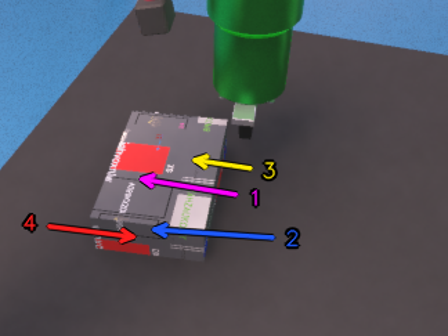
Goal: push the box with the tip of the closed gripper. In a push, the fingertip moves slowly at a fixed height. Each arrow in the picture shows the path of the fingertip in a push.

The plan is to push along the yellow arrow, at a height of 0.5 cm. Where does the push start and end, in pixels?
From [250, 168] to [195, 160]

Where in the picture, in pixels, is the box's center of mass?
[165, 180]

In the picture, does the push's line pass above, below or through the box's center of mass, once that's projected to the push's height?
Above it

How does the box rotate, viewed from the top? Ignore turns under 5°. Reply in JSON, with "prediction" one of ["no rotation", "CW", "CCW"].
{"prediction": "CCW"}
